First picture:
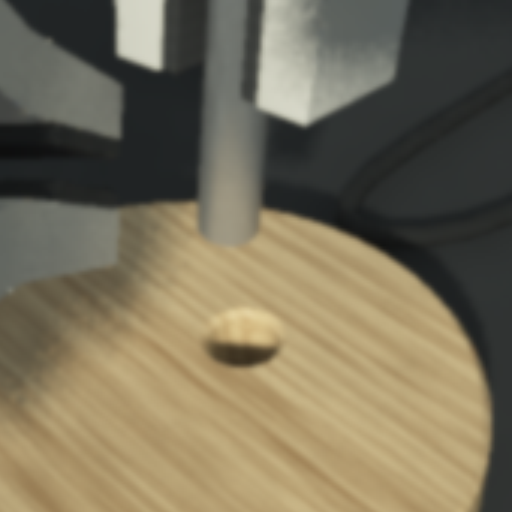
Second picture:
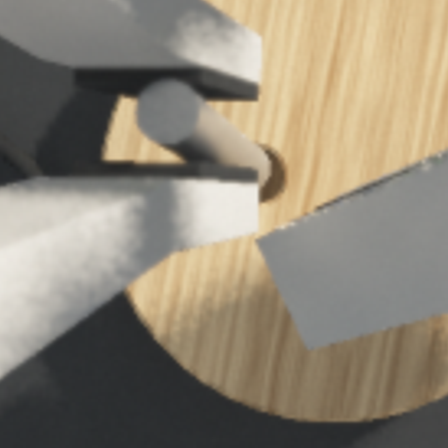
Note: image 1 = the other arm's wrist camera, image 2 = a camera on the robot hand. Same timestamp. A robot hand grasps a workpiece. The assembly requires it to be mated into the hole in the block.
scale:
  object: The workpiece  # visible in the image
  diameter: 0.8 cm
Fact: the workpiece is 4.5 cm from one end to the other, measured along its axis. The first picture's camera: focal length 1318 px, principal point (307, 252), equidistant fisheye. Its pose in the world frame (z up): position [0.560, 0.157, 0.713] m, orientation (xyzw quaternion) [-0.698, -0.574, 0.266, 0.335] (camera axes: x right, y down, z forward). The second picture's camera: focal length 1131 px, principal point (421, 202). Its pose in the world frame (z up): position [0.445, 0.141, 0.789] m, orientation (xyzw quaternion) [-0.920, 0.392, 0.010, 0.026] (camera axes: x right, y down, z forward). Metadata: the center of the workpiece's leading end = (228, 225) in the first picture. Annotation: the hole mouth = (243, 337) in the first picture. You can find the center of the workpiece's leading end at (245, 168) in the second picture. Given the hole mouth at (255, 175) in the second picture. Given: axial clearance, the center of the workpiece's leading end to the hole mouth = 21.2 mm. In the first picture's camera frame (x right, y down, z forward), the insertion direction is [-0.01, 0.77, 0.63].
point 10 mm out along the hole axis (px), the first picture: (241, 283)
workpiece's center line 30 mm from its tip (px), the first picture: (242, 24)
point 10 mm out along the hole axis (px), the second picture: (244, 172)
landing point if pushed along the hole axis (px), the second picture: (268, 176)
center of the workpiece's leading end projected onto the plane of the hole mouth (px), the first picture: (231, 346)

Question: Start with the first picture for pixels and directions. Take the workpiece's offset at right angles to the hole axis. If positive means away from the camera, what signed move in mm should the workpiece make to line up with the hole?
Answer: +1.8 mm

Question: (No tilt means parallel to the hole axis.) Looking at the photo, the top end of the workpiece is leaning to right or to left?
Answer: right

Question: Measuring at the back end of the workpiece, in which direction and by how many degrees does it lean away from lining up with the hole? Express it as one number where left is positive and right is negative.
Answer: -4°
